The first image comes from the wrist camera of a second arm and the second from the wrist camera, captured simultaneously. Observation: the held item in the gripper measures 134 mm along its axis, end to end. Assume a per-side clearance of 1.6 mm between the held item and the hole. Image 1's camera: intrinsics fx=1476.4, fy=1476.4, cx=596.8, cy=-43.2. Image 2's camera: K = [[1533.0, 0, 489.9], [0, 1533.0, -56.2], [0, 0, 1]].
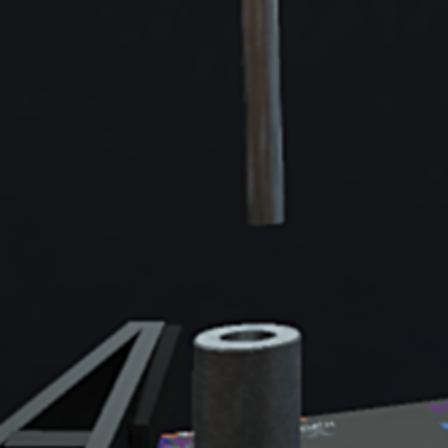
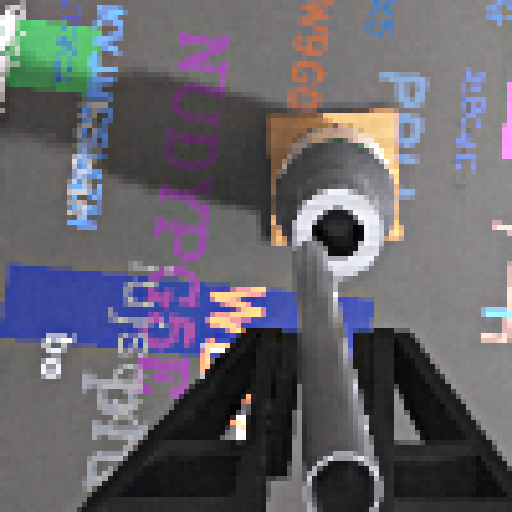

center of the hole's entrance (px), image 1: (247, 336)
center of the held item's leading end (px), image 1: (265, 222)
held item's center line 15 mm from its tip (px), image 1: (262, 119)
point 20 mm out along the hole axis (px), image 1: (248, 200)
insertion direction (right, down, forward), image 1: [0.00, 1.00, -0.03]
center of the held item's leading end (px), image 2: (310, 256)
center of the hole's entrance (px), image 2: (337, 233)
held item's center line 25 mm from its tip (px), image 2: (313, 277)
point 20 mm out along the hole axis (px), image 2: (338, 251)
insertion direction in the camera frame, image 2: [-0.11, 0.05, 0.99]
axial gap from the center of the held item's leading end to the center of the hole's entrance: 17.2 mm
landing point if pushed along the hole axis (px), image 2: (311, 240)
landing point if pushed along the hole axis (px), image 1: (265, 340)
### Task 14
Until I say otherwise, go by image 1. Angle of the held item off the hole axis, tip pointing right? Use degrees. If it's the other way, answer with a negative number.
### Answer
2
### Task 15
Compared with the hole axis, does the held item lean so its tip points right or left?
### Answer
right
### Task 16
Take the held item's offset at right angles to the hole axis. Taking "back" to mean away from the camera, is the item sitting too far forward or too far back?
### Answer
too far forward
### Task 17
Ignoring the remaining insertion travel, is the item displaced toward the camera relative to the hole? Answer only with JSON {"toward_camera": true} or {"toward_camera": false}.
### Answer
{"toward_camera": true}
